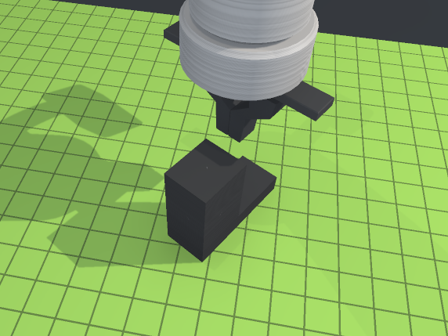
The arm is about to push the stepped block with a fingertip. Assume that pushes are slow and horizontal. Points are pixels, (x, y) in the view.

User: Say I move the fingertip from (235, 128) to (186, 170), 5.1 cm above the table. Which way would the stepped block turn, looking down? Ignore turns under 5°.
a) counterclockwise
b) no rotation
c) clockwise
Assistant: a
